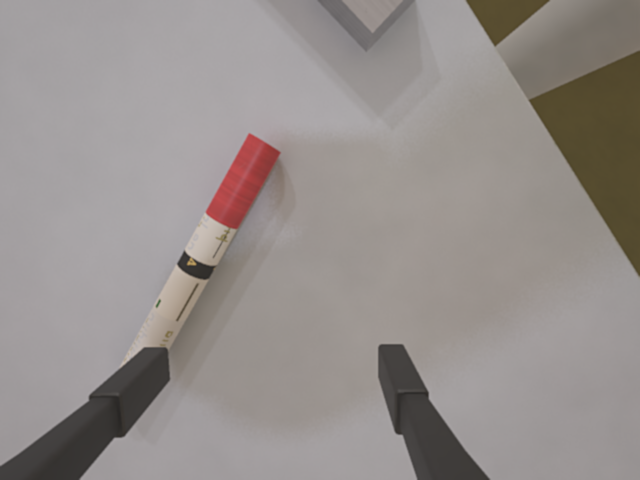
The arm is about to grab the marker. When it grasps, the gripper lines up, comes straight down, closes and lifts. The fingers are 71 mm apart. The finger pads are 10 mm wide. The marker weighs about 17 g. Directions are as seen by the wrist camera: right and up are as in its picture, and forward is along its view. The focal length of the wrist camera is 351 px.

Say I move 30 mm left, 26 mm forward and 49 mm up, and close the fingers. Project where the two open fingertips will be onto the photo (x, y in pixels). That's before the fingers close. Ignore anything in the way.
[124, 223] and [295, 221]

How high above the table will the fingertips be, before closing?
23 mm

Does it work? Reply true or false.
false

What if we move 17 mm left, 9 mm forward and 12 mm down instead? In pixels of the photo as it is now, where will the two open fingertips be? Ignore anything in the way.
[135, 386] and [328, 384]

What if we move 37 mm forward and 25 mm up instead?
[205, 279] and [364, 277]

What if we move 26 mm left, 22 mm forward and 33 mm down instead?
[127, 427] and [303, 426]

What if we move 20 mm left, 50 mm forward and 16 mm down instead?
[173, 359] and [319, 357]
